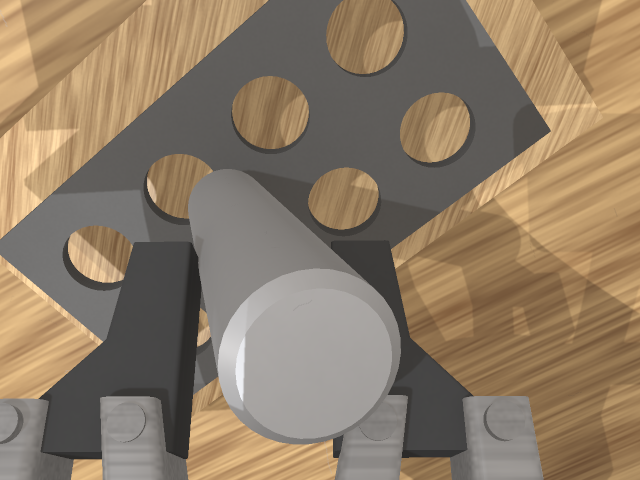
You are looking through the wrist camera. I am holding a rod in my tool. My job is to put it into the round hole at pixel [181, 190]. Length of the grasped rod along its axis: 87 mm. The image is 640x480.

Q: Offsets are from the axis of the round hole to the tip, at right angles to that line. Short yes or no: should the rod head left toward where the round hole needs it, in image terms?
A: Yes
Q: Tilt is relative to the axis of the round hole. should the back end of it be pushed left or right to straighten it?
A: left
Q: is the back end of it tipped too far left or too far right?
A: right
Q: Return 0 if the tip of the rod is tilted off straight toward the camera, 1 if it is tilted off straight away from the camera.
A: 1
